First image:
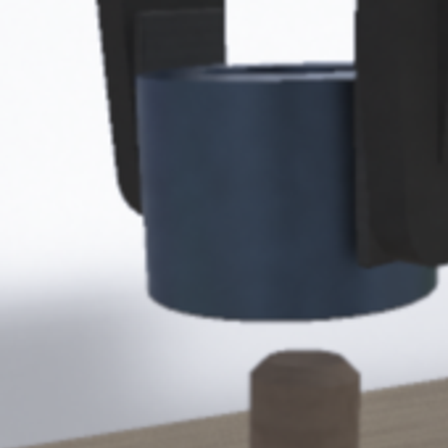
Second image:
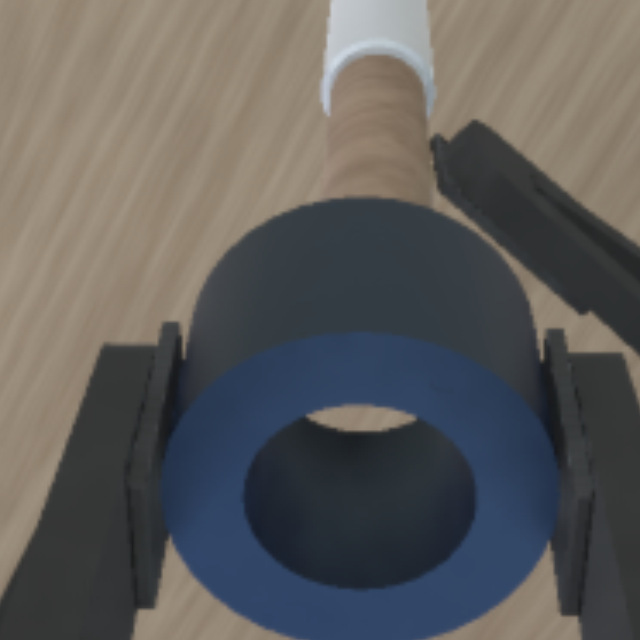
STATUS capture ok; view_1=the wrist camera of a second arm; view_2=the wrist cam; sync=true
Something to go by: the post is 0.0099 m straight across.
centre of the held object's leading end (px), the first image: (292,286)
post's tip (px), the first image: (305,357)
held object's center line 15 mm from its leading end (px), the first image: (287,114)
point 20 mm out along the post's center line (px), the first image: (309,129)
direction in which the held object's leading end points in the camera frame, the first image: [0.02, 0.95, 0.30]
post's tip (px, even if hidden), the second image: (376,301)
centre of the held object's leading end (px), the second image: (362,348)
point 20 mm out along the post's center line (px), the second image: (374,434)
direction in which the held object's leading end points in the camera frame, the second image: [0.01, -0.33, 0.94]
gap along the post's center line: 6.3 mm
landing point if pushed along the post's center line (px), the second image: (363,310)
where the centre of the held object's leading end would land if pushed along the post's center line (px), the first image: (291,357)
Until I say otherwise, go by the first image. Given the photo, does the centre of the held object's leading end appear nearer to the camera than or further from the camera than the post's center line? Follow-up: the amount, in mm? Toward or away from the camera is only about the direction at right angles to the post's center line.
further, 0.1 mm
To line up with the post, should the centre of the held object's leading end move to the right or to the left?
right
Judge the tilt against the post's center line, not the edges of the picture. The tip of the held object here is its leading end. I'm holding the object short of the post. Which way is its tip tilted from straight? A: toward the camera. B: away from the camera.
B
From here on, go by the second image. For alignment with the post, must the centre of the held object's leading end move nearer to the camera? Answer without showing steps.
yes
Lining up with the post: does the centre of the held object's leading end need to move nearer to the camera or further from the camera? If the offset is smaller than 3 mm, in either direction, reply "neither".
neither
